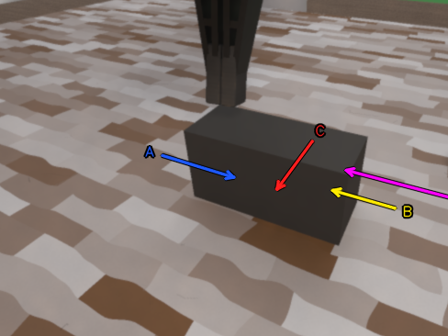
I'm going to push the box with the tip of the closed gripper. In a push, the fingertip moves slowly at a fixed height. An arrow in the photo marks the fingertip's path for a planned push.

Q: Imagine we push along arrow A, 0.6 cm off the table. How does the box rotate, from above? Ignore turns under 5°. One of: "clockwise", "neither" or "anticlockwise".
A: neither

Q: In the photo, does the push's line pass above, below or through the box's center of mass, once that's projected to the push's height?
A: Through it

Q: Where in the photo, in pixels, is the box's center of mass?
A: (274, 168)

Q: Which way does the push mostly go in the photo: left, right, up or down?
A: right

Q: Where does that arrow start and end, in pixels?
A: From (162, 155) to (233, 177)
